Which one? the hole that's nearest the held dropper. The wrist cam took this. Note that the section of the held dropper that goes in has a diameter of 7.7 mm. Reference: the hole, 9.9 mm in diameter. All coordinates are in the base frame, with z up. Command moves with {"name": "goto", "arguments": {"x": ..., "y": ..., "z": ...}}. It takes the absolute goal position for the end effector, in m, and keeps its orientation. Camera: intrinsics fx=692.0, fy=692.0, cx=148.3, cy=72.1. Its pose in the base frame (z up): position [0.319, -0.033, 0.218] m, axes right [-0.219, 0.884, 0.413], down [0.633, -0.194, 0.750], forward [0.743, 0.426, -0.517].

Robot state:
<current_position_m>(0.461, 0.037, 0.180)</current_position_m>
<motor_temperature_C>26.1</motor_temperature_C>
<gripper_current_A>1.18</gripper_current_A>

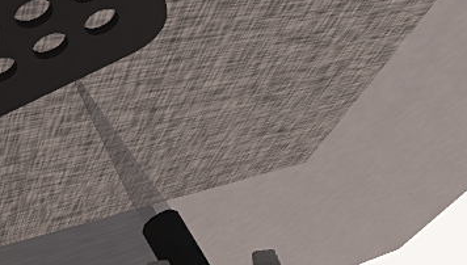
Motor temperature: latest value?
26.1 C
